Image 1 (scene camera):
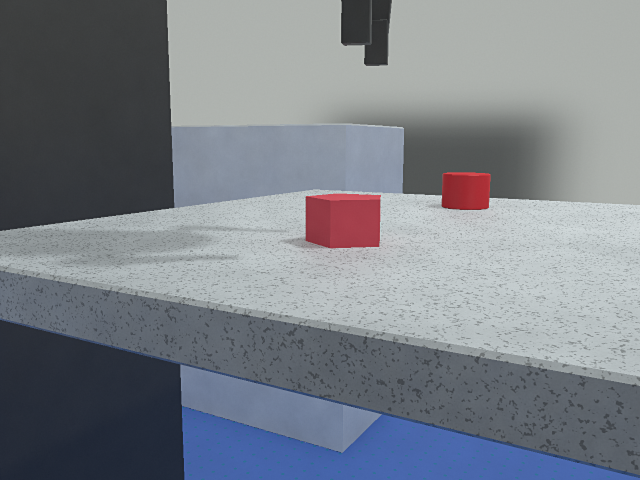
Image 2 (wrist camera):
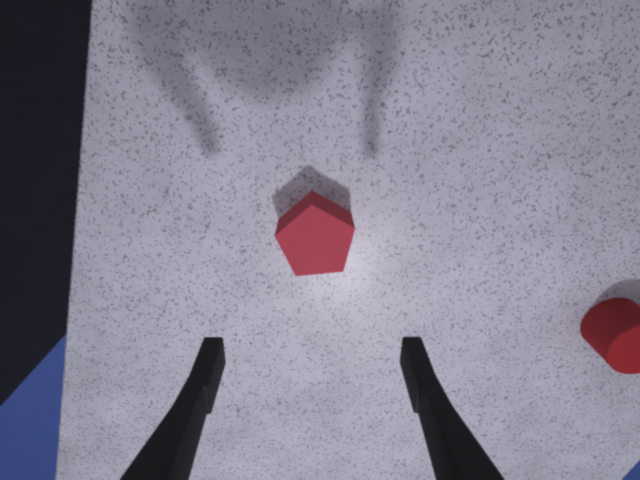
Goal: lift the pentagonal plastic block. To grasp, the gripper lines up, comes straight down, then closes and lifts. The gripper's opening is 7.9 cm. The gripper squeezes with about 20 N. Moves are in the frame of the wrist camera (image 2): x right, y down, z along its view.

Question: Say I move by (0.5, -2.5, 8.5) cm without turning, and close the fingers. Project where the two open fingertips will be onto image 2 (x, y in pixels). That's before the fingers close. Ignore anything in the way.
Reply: (262, 277) and (382, 277)

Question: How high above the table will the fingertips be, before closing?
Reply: 2.9 cm

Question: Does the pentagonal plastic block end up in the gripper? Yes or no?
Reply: No

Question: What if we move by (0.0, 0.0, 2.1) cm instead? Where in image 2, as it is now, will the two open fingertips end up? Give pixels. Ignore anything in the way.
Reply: (234, 338) and (392, 338)

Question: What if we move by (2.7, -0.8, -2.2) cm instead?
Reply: (281, 345) and (480, 345)

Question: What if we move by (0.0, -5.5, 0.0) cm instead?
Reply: (224, 227) and (400, 227)

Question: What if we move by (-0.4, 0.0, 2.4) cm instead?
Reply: (228, 337) and (383, 337)
